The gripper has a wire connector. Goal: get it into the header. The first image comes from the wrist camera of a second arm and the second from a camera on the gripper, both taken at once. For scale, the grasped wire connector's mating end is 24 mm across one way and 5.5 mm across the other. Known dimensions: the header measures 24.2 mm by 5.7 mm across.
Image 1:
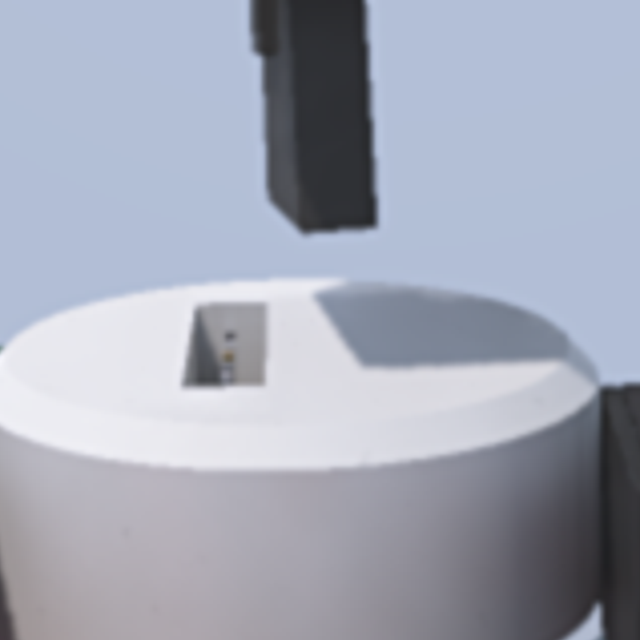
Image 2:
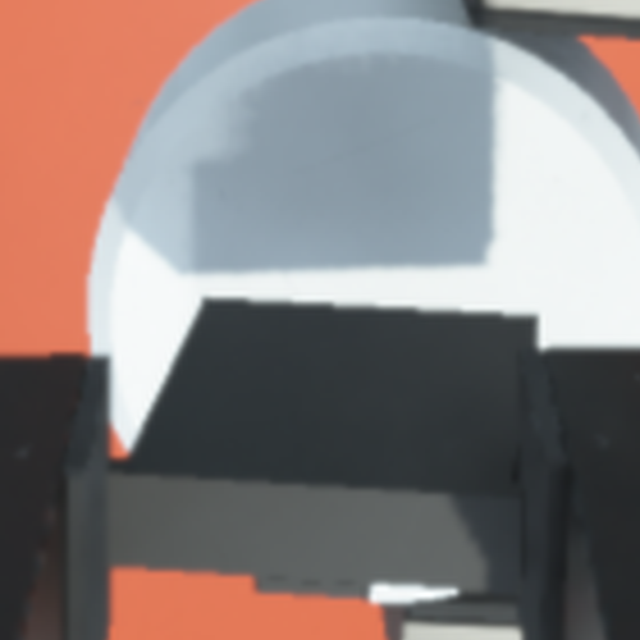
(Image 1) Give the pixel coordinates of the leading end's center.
(319, 216)
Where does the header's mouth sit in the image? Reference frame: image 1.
(227, 341)
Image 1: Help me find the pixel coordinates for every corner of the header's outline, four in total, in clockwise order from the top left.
(195, 303), (268, 301), (265, 386), (180, 388)
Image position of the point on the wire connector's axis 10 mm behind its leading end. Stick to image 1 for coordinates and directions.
(312, 75)
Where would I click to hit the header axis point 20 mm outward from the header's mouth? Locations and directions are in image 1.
(227, 60)
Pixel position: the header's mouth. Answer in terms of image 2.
(366, 378)
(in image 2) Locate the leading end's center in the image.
(371, 340)
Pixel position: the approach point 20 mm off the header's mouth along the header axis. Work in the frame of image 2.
(351, 510)
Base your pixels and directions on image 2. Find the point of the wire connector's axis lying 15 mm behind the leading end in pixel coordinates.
(338, 445)
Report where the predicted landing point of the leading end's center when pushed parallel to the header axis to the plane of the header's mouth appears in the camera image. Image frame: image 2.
(376, 290)
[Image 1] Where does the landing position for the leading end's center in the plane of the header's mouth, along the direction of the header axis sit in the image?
(319, 339)
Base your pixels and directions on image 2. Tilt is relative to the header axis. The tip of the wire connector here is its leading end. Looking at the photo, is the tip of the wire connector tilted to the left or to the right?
To the right.
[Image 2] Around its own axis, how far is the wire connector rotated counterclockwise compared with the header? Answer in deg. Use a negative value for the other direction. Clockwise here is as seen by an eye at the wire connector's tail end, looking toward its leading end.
6
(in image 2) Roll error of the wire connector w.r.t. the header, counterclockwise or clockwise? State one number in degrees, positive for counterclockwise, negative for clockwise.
6
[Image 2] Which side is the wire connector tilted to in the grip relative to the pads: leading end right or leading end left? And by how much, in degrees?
9° right
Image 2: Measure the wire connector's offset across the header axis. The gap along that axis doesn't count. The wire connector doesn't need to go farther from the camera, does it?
Yes, it does.
